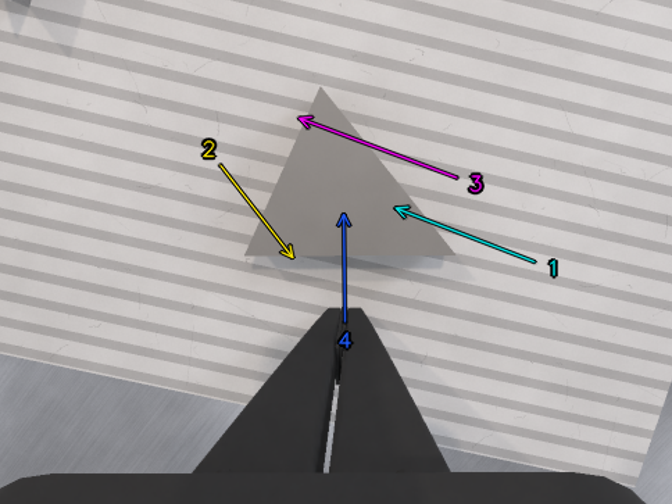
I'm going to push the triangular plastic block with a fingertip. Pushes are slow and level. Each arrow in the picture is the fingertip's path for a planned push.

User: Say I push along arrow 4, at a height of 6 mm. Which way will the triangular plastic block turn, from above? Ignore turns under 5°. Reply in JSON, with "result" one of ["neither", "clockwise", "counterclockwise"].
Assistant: {"result": "neither"}

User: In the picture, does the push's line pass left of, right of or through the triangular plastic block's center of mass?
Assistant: Through it

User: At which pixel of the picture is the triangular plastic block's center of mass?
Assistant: [342, 198]

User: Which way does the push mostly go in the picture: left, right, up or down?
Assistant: up

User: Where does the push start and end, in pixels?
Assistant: From [345, 322] to [343, 214]
